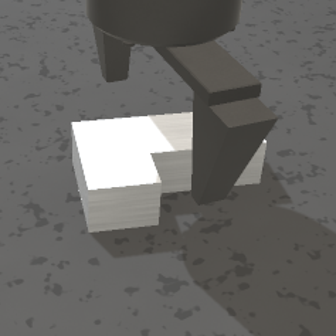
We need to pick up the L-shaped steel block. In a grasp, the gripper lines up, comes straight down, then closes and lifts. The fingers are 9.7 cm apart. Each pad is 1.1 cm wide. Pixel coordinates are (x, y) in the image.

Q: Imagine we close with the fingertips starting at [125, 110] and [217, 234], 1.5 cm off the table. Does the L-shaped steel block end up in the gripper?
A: Yes
